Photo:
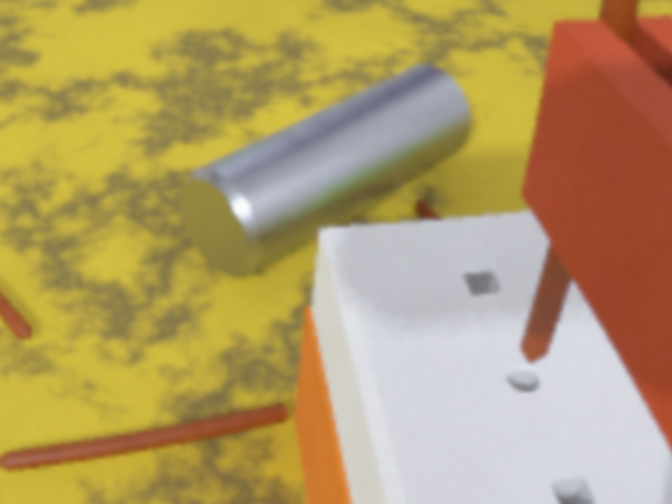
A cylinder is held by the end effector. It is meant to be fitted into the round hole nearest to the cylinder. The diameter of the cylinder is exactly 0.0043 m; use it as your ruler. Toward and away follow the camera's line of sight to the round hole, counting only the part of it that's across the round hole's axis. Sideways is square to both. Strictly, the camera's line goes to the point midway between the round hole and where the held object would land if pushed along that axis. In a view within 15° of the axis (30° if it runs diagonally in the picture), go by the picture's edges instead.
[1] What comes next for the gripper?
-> It's lined up and straight, so push it straight in.
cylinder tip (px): (530, 361)
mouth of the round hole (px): (524, 377)
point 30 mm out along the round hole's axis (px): (576, 204)
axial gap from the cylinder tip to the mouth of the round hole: 3.4 mm
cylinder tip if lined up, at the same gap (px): (530, 361)
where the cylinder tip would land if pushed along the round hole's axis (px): (524, 377)
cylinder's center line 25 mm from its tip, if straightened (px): (573, 215)
